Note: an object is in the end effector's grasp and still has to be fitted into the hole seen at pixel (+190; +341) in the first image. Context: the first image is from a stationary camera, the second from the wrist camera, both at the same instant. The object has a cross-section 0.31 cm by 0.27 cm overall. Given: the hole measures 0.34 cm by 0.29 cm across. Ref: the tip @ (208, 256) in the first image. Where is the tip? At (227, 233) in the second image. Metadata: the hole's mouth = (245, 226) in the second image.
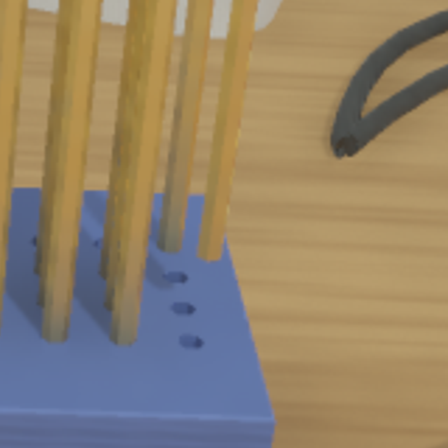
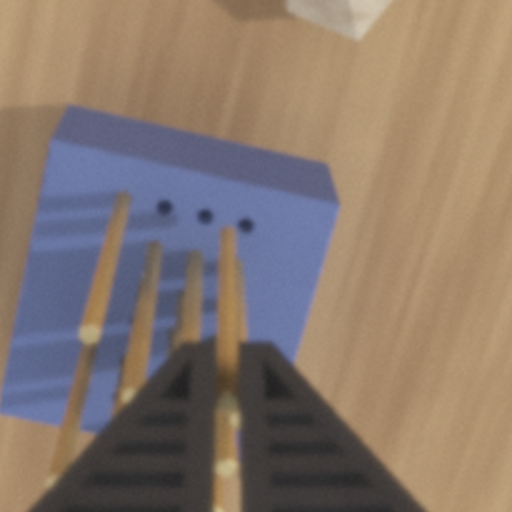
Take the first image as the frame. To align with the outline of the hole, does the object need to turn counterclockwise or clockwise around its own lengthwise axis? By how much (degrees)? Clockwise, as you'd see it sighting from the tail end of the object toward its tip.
Unclear from this view: somewhere between 25° clockwise and 9° counterclockwise. I'd look again from closer, or from another side.

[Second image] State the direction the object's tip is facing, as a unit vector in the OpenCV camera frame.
[0.00, -0.32, 0.95]

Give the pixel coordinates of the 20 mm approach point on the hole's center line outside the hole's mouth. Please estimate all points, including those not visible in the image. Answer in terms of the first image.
(211, 189)

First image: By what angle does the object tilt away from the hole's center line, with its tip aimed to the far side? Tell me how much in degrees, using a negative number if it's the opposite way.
0

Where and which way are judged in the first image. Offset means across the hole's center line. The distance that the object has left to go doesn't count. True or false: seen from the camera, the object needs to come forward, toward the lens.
True

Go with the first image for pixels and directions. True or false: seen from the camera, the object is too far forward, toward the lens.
False

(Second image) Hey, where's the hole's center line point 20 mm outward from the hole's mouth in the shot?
(248, 270)

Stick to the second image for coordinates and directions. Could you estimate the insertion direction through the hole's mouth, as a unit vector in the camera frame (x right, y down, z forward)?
[-0.01, -0.33, 0.95]

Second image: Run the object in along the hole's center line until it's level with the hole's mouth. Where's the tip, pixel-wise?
(227, 213)

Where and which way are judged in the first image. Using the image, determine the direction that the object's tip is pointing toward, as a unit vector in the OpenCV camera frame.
[-0.07, 0.84, 0.53]

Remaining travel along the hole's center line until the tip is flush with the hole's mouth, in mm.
9.3 mm

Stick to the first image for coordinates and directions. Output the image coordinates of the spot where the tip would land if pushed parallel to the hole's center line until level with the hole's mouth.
(199, 325)
